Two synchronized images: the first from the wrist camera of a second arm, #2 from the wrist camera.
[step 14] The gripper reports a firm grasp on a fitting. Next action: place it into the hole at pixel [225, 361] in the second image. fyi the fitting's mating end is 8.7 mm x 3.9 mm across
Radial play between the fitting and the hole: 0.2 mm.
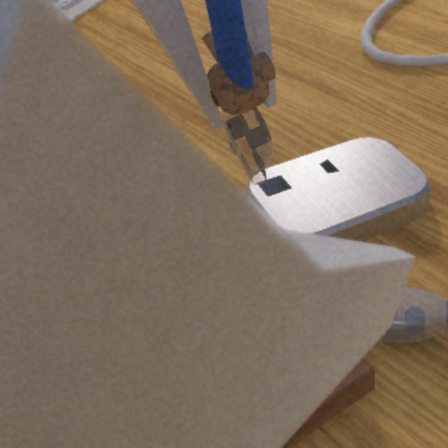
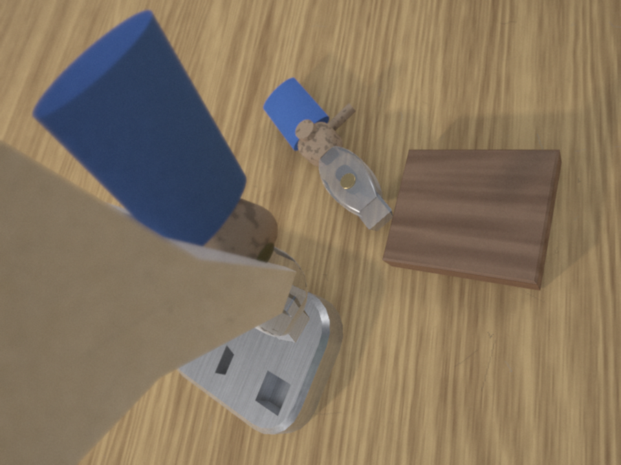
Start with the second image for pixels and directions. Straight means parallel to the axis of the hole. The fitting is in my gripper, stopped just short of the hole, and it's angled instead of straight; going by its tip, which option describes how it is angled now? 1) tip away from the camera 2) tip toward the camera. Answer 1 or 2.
1
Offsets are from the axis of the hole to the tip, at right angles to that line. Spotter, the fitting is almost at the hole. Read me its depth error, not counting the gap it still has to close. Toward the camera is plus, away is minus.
+40.3 mm
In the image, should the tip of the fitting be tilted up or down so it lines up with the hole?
up
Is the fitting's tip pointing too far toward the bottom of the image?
Yes
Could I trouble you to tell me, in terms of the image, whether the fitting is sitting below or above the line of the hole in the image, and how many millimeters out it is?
Above, 11.9 mm
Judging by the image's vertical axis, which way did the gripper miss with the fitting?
Up
